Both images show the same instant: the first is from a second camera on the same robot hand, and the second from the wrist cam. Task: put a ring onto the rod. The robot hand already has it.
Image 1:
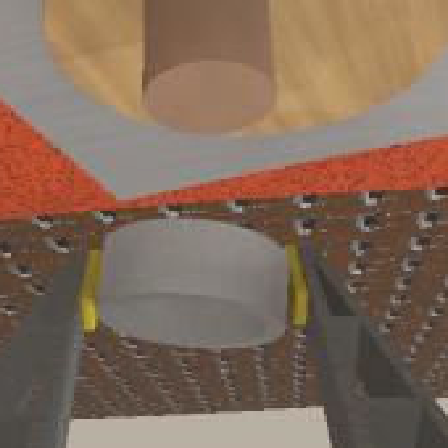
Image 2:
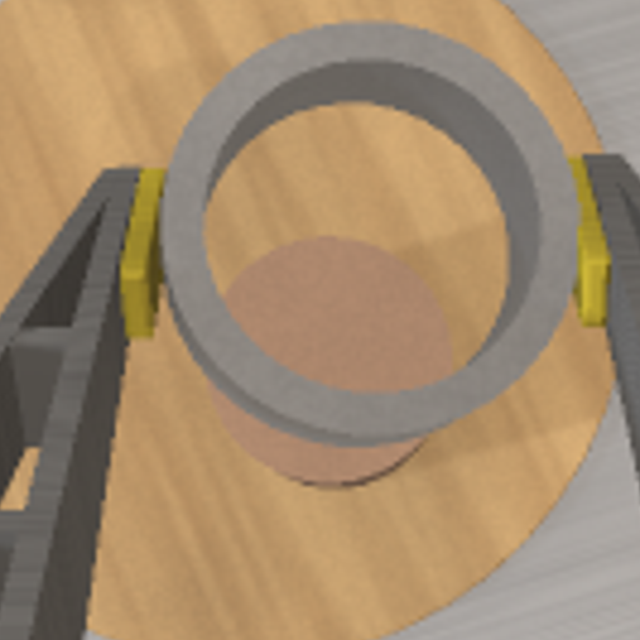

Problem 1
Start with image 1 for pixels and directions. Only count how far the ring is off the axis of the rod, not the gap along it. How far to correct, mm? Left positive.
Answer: -3.5 mm
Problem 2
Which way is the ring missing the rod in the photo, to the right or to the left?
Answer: It's missing it to the left.
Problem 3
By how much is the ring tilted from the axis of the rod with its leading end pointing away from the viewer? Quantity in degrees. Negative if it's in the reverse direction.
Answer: -1.2
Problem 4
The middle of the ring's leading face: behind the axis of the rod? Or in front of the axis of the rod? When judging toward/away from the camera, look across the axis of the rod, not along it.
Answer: Behind
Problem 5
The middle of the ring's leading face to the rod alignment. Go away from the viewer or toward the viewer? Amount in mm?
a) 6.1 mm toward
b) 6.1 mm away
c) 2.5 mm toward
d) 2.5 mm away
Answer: a
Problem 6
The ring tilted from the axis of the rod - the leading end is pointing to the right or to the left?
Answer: Right
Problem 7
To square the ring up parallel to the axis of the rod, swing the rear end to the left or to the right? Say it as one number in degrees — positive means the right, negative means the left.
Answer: 6.9
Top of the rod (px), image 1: [210, 100]
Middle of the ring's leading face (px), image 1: [196, 255]
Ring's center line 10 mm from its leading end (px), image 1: [191, 307]
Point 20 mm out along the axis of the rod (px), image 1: [213, 192]
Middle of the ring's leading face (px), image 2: [356, 253]
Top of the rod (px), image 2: [328, 358]
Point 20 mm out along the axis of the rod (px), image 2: [322, 337]
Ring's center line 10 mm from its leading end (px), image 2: [369, 230]
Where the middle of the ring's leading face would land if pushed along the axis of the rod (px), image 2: [358, 299]
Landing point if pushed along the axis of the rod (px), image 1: [192, 117]
